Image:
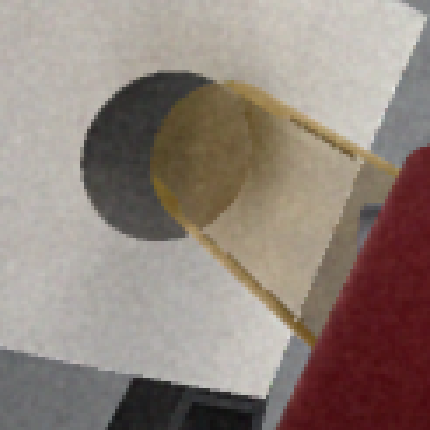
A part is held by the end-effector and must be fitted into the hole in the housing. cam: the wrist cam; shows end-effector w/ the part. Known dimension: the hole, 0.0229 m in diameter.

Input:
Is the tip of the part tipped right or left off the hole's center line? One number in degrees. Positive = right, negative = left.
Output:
-3
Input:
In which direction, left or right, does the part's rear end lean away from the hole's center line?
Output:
Right
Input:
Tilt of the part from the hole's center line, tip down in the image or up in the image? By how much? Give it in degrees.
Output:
5° down
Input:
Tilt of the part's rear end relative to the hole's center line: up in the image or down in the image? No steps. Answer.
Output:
Up
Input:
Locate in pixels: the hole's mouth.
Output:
[167, 158]
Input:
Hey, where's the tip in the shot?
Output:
[222, 157]
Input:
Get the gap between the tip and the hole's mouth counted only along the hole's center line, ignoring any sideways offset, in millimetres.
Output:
1.4
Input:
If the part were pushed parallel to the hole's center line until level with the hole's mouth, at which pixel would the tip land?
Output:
[218, 153]
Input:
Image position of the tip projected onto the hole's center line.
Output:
[170, 162]
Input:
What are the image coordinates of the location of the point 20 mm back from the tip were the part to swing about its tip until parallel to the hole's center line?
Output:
[280, 222]
